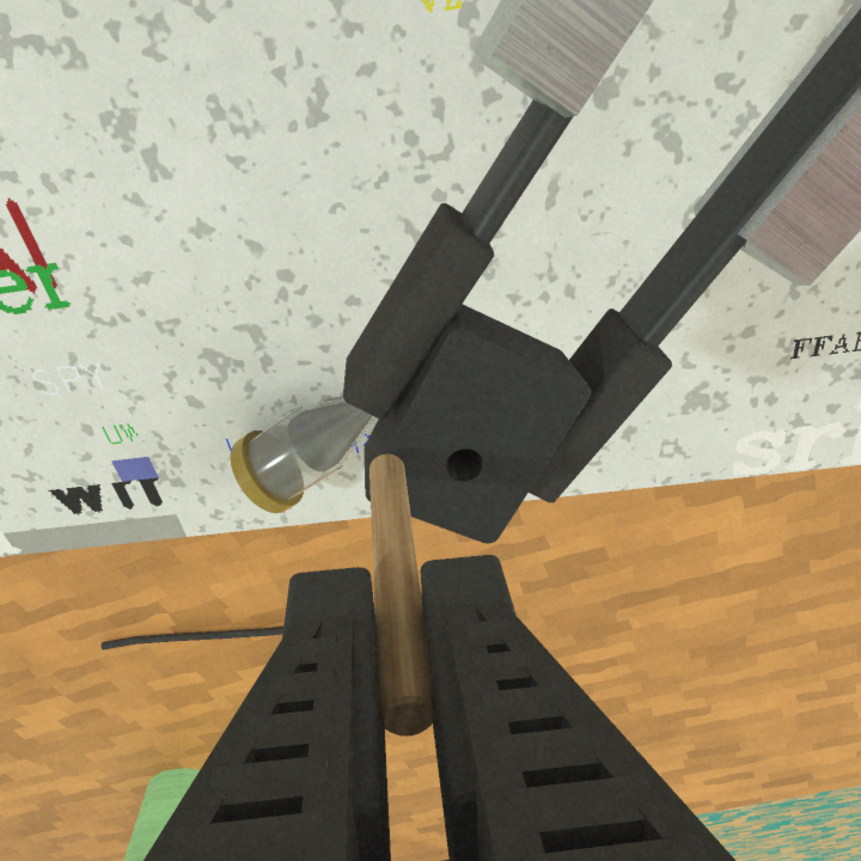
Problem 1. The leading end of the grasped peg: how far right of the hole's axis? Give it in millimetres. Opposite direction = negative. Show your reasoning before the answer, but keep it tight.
Tip at (386, 467), hole at (464, 465)
Gap along the axis ≈ 2.3 mm
Pushed straight in, it lands at (386, 461)
Its miss has a component of 76.1 px left
Scale that way ≈ 5.89 px/mm
Offset = 76.1 / 5.89 = 12.9 mm
Answer: -12.9

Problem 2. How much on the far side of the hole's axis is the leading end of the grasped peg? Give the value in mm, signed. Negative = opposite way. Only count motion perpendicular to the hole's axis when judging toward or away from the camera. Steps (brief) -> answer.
Tip at (386, 467), hole at (464, 465)
Gap along the axis ≈ 2.3 mm
Pushed straight in, it lands at (386, 461)
Its miss has a component of 18.5 px towards the camera
Scale that way ≈ 5.07 px/mm
Offset = 18.5 / 5.07 = 3.6 mm
Answer: -3.6

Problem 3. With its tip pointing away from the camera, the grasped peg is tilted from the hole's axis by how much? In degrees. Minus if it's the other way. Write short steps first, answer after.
Tip at (386, 467)
30 mm back along its center line: (397, 588)
If it were straight, that would be at (397, 588)
The difference has a component of 0.0 px towards the camera
At about 6.18 px/mm, that's 0.0 / 6.18 = 0.0 mm
Its tail end leans asin(0.0 / 30) = 0° that way
Answer: 0

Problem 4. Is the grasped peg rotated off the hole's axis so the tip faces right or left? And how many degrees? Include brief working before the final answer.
Tip at (386, 467)
30 mm back along its center line: (397, 588)
If it were straight, that would be at (397, 588)
The difference has a component of 0.0 px left
At about 7.92 px/mm, that's 0.0 / 7.92 = 0.0 mm
Its tail end leans asin(0.0 / 30) = 0° that way
Answer: 0 degrees
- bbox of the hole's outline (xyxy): [445, 448, 482, 481]
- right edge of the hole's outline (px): (482, 461)
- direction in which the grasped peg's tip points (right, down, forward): [-0.09, -0.46, 0.89]
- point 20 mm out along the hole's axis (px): (484, 535)
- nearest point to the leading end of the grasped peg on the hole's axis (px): (466, 472)
